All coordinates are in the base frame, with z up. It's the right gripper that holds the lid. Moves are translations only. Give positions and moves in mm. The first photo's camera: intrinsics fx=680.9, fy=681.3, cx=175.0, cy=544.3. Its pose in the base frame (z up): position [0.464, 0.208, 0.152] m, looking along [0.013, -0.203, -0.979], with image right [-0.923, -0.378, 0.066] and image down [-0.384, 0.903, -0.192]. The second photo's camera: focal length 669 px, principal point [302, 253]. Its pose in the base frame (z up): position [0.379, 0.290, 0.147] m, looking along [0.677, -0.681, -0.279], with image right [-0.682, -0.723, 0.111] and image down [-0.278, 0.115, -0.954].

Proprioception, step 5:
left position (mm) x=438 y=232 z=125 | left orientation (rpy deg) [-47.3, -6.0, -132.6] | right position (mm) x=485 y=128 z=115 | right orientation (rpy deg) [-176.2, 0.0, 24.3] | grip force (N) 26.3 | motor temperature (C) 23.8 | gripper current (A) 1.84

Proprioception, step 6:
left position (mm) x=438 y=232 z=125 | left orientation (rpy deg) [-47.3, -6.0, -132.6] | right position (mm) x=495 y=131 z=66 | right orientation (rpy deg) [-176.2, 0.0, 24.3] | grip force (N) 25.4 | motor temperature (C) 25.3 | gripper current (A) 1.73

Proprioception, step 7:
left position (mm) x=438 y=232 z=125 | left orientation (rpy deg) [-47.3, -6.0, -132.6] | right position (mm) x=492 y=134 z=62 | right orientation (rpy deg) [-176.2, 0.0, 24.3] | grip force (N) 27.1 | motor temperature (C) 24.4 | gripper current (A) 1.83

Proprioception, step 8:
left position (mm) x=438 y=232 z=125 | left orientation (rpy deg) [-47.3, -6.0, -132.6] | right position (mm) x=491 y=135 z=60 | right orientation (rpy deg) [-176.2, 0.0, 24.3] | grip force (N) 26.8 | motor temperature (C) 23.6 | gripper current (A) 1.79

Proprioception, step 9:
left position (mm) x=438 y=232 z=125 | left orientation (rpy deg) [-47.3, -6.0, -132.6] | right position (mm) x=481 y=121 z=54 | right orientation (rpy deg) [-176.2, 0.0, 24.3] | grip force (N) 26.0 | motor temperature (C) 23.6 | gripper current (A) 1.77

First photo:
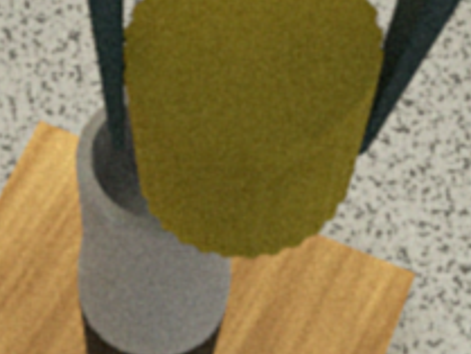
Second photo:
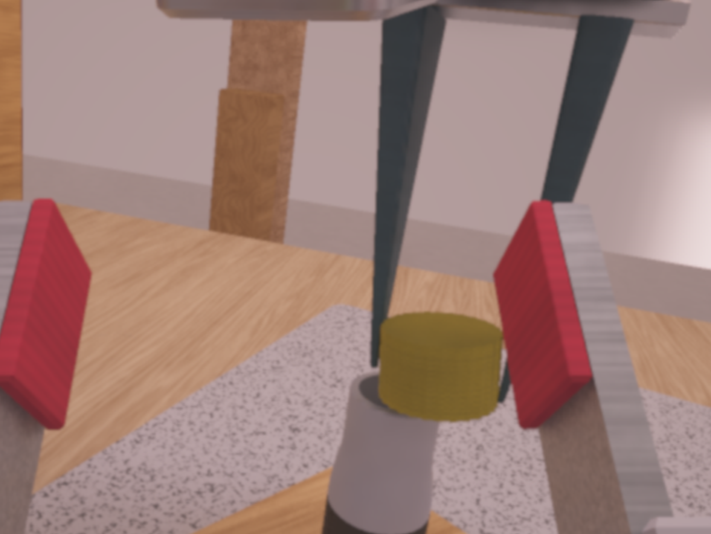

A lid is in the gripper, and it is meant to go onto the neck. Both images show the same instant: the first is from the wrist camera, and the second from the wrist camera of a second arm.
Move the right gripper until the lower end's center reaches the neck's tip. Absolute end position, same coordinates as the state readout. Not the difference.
x=496 y=121 z=49
